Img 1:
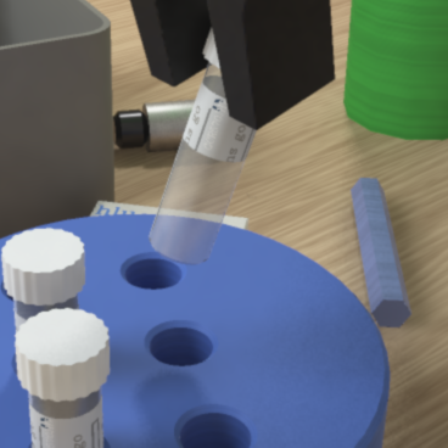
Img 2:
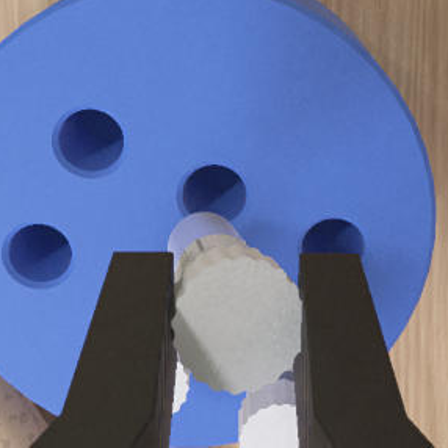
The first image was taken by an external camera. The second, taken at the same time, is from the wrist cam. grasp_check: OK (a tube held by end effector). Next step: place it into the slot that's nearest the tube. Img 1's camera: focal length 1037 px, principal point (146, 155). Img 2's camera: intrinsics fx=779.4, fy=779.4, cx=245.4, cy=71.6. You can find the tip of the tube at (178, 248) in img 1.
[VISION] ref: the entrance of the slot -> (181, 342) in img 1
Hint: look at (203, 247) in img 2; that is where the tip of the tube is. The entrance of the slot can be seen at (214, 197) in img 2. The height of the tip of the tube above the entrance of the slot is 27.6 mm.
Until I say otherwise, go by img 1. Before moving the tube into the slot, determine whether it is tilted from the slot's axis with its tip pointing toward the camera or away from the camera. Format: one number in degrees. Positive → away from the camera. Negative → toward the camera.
-4

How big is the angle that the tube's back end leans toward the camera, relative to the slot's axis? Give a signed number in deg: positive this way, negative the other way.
-4

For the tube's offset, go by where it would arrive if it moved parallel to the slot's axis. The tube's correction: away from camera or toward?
Toward the camera.

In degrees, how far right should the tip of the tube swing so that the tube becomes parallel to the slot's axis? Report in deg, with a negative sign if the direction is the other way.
17

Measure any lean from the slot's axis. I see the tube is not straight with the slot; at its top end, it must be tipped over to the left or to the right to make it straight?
It must be tipped to the left.
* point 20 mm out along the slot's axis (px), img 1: (181, 277)
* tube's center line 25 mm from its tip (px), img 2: (215, 273)
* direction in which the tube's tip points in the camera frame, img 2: [-0.14, 0.03, 0.99]
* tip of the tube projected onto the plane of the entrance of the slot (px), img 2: (208, 197)
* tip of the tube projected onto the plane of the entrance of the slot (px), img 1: (177, 339)
